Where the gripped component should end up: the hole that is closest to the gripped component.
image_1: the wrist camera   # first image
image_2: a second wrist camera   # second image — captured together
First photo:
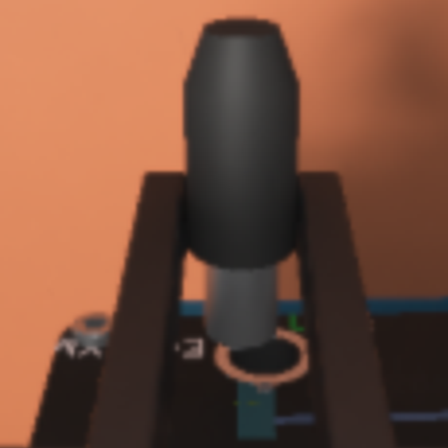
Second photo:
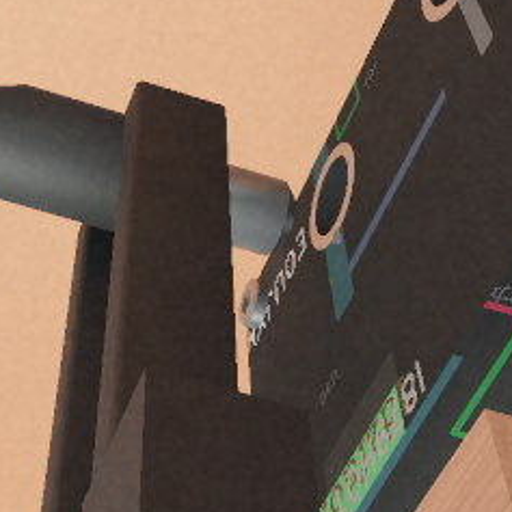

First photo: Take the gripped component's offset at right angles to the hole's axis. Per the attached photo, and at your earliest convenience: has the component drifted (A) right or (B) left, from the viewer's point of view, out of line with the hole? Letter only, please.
B
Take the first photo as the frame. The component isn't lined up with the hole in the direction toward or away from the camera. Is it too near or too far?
Too near
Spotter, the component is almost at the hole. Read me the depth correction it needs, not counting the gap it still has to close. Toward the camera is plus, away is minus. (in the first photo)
-3.4 mm
